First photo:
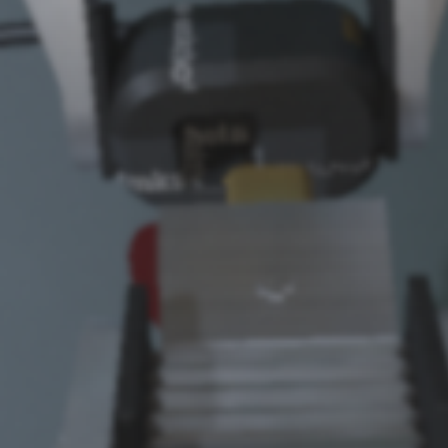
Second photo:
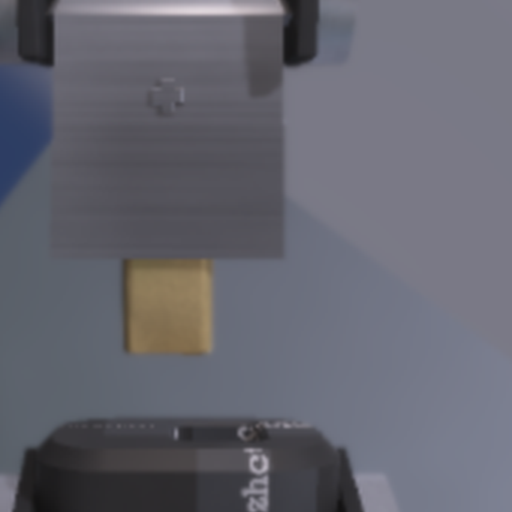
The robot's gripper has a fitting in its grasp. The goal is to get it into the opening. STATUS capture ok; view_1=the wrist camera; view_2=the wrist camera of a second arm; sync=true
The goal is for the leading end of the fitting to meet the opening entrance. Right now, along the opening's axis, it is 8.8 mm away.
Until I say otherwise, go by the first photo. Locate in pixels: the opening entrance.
x=219, y=153

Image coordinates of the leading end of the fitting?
x=269, y=200

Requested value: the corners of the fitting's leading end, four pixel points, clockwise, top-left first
x=228, y=167, x=308, y=164, x=308, y=232, x=230, y=234

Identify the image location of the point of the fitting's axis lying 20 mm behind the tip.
x=275, y=308

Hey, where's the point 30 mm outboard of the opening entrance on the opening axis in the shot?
x=221, y=317

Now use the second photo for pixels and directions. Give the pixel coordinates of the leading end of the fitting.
x=168, y=347

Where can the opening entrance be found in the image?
x=218, y=430

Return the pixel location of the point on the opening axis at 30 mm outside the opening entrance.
x=222, y=135

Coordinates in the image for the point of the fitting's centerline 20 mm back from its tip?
x=169, y=148

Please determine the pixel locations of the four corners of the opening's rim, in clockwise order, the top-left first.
x=173, y=422, x=258, y=422, x=266, y=440, x=174, y=440

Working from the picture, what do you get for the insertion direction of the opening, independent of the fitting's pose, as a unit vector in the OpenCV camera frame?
[0.00, 0.97, 0.25]

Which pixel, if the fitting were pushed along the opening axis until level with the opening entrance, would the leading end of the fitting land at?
x=168, y=429

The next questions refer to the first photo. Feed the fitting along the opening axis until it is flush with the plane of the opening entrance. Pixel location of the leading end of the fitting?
x=266, y=157

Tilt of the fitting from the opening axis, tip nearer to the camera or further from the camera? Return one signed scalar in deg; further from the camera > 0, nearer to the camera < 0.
2.1

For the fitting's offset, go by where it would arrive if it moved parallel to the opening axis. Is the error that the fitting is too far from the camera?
Yes

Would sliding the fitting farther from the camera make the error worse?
Yes

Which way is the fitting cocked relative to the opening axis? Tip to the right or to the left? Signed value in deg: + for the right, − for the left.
0.2

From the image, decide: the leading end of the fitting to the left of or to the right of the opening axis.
right

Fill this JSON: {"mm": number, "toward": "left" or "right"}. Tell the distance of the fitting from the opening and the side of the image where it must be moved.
{"mm": 5, "toward": "left"}
